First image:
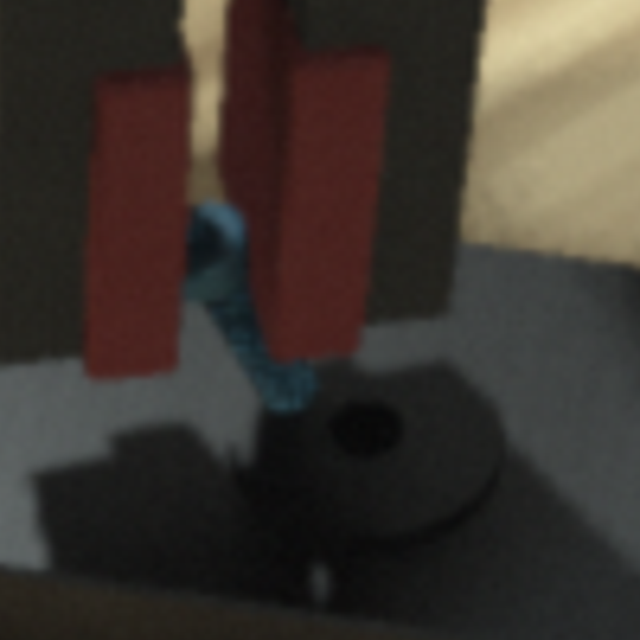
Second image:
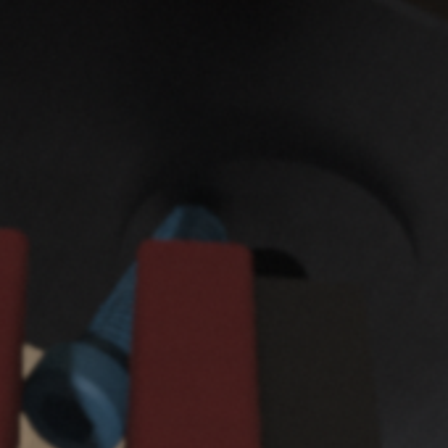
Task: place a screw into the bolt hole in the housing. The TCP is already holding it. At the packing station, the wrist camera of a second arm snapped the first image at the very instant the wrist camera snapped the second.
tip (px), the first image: (289, 389)
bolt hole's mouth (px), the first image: (365, 428)
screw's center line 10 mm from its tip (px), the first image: (237, 306)
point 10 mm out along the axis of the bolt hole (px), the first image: (365, 327)
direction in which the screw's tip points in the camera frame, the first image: [0.38, 0.59, 0.71]
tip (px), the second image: (198, 231)
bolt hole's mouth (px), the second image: (266, 280)
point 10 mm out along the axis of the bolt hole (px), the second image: (258, 392)
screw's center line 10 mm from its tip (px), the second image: (127, 332)
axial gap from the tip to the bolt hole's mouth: 0.8 mm
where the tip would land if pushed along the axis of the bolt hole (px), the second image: (199, 223)
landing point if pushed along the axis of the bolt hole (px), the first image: (289, 396)

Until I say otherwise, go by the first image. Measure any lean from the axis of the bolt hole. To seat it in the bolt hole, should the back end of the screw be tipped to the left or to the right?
right

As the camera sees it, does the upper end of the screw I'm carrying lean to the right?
No

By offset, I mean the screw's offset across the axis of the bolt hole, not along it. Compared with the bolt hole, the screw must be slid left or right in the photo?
Right

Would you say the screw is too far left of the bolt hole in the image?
Yes

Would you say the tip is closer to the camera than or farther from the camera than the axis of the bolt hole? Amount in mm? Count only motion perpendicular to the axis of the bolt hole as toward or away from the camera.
2.8 mm farther

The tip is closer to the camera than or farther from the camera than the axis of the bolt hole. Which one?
farther

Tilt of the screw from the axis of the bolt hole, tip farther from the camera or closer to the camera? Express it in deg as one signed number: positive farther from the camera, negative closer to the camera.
6

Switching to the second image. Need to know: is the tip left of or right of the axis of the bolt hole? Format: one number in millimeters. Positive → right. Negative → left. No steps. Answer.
-4.3

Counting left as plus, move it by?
-4.3 mm
